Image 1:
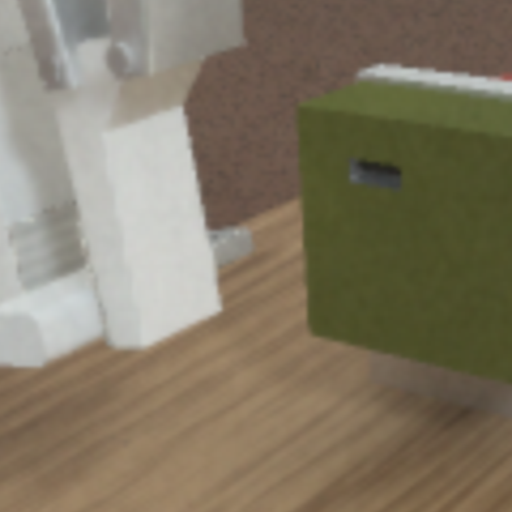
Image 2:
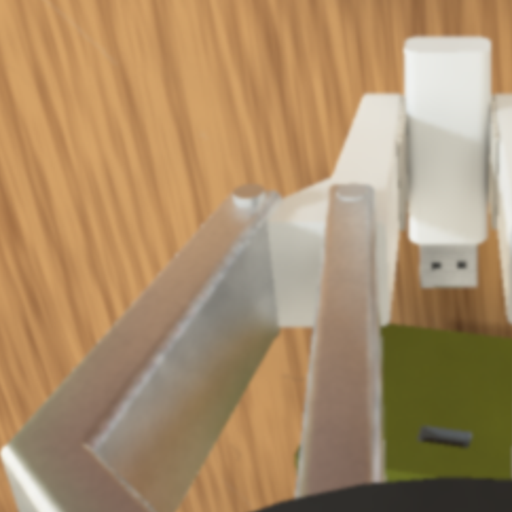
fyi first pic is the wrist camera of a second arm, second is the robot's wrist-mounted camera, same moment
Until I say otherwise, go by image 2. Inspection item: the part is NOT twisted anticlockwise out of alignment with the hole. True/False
False
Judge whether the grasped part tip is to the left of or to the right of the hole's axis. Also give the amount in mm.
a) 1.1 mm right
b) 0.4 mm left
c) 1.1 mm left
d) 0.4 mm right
a
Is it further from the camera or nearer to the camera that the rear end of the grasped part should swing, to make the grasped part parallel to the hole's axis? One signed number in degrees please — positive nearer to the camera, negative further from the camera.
0
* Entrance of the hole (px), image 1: (374, 174)
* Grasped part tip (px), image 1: (228, 240)
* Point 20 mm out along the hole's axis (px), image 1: (312, 201)
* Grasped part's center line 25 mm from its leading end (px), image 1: (132, 284)
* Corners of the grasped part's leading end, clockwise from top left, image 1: (200, 230), (250, 227), (255, 252), (206, 254)
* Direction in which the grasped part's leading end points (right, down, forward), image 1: [0.62, -0.31, 0.72]
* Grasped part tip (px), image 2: (448, 281)
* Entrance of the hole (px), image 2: (444, 436)
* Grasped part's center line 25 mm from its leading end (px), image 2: (448, 178)
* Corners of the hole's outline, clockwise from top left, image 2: (421, 425), (472, 432), (468, 448), (416, 440)
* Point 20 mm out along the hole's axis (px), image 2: (444, 370)
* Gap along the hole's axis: 43.7 mm
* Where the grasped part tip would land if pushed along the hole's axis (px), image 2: (449, 435)
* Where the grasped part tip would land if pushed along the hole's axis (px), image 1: (370, 176)
